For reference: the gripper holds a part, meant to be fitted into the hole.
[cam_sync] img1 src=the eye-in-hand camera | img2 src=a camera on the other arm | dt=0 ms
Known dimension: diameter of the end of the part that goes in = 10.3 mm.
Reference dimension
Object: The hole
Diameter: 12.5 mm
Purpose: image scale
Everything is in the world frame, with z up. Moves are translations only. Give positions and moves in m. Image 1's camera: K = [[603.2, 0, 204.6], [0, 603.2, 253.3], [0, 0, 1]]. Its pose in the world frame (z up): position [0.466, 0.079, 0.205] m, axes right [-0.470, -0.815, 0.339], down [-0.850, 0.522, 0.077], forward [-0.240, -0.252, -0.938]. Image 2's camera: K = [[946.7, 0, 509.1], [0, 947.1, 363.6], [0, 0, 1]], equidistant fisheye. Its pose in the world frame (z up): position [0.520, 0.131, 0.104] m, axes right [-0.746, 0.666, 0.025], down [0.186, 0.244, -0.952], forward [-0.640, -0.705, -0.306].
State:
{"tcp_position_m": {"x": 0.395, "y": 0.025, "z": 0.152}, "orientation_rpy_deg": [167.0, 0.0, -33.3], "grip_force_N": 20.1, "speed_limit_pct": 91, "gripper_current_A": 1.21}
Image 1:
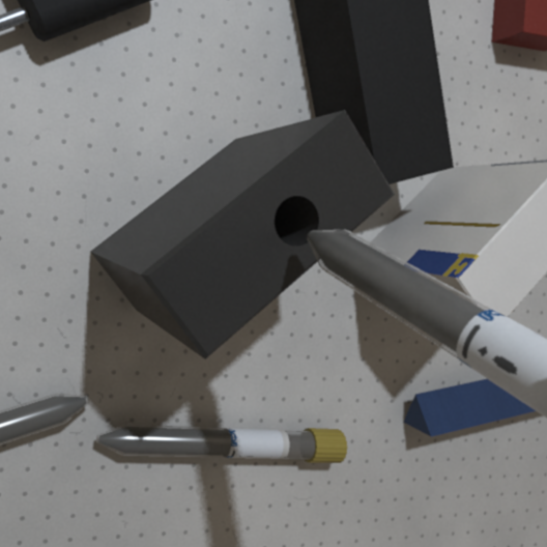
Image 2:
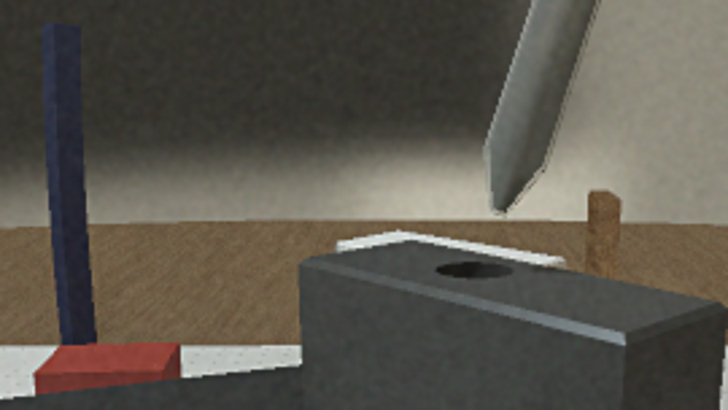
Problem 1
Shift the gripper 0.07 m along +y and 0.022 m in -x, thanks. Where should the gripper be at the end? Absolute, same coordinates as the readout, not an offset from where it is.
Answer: {"x": 0.373, "y": 0.095, "z": 0.152}
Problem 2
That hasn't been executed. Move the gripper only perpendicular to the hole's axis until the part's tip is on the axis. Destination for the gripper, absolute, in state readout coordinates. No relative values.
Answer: {"x": 0.397, "y": 0.023, "z": 0.152}
